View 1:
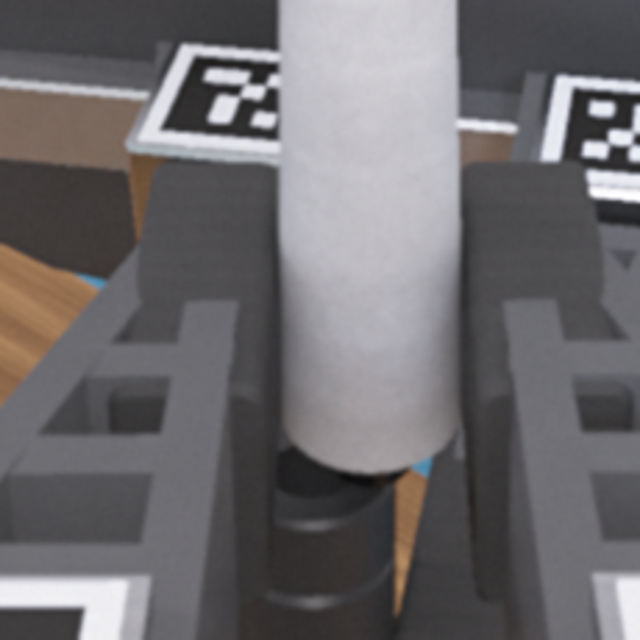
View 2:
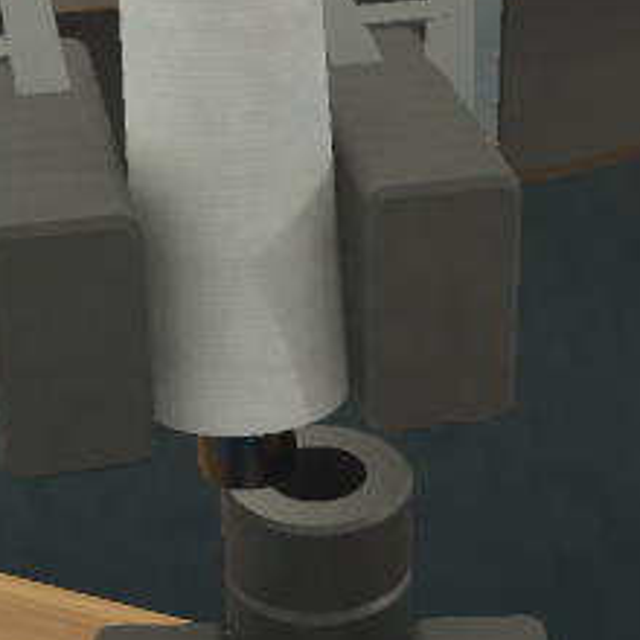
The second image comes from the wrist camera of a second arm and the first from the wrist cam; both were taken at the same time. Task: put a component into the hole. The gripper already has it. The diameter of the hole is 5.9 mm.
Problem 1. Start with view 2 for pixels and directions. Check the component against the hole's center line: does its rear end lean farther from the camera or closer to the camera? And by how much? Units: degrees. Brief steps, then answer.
Tip at (248, 469)
20 mm back along its center line: (228, 135)
If it were straight, that would be at (236, 154)
The difference has a component of 21.9 px farther from the camera
At about 7.89 px/mm, that's 21.9 / 7.89 = 2.8 mm
Its rear end leans asin(2.8 / 20) = 8° that way, so its tip points closer to the camera
=> Farther, 8°
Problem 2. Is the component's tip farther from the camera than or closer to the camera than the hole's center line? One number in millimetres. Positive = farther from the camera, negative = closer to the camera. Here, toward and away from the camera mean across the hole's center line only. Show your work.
View 2: tip at (248, 469), hole at (316, 473)
View 1: tip at (371, 458), hole at (312, 469)
Let g be the gap along the axis, d the offset away from view 2's camera, and s the offset to the right in view 2
s ≈ -3.9 mm
In view 2 it looks 0.3 mm out along the axis: 0.83 g + 0.56 d + 0.01 s = 0.3
In view 1 it looks 0.6 mm out along the axis: 0.79 g - 0.61 d + 0.13 s = 0.6
Solving: g = 0.9 mm, d = -0.7 mm
=> -0.7
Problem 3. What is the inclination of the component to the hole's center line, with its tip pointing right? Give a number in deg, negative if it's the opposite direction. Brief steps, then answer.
Tip at (248, 469)
20 mm back along its center line: (228, 135)
If it were straight, that would be at (236, 154)
The difference has a component of 7.8 px left
At about 18.78 px/mm, that's 7.8 / 18.78 = 0.4 mm
Its rear end leans asin(0.4 / 20) = 1° that way, so its tip points right
=> 1
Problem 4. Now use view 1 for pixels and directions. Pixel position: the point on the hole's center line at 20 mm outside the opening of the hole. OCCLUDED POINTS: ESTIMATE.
(307, 211)
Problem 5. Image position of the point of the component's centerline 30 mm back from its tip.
(368, 90)
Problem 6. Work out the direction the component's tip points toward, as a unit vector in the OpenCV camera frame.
[0.01, 0.85, 0.53]
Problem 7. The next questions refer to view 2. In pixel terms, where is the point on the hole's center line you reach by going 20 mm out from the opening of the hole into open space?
(310, 162)
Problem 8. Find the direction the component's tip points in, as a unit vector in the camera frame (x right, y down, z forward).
[0.03, 0.92, 0.40]
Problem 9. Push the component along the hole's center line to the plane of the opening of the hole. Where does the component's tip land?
(249, 482)
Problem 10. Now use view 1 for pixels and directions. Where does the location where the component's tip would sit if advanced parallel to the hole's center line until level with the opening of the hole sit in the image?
(371, 469)
